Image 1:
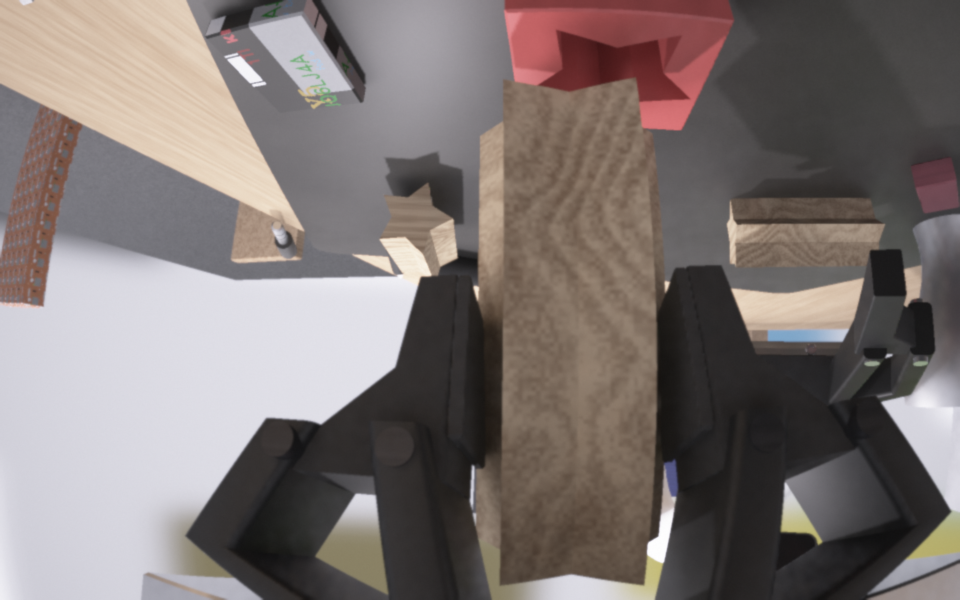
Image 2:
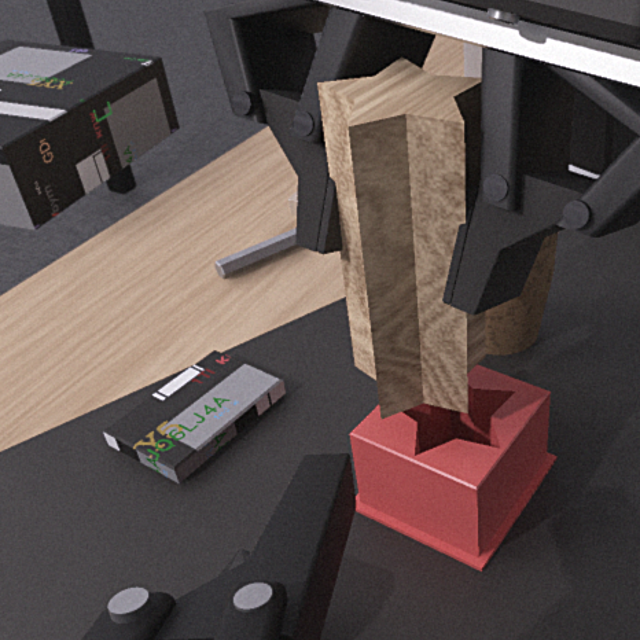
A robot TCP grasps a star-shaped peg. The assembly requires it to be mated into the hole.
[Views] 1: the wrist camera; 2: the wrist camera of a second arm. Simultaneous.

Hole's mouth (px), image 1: (611, 79)
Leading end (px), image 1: (567, 119)
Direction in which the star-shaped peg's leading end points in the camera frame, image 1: [0.01, -0.99, 0.12]
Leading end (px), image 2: (421, 375)
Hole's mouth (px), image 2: (453, 411)
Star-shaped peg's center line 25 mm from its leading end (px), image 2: (416, 288)
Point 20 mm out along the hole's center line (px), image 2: (450, 344)
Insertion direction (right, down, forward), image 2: [-0.01, 0.79, 0.61]
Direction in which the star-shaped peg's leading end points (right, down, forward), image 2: [-0.03, 0.77, 0.64]
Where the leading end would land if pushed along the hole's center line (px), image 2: (423, 401)
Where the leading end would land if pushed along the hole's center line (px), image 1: (566, 80)

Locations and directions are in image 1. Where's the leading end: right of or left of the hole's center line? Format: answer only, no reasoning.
Left

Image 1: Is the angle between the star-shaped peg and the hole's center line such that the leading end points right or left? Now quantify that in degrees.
1 degree left

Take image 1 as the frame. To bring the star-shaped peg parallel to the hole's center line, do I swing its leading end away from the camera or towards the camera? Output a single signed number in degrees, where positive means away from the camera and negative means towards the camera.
1

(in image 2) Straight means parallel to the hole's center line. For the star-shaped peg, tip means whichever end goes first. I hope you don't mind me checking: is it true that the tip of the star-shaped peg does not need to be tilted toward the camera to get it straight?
No

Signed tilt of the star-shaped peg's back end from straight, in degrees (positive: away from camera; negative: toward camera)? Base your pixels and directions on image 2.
-2°
